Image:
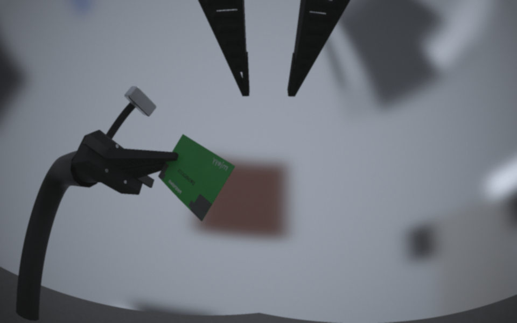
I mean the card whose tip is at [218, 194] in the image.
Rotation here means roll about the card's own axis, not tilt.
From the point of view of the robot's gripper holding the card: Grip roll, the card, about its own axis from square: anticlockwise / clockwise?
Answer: Clockwise

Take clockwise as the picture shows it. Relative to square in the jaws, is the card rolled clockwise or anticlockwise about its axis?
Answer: Anticlockwise

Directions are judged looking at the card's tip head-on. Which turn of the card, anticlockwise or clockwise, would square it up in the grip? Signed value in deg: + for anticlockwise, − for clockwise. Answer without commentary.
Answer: -9.5
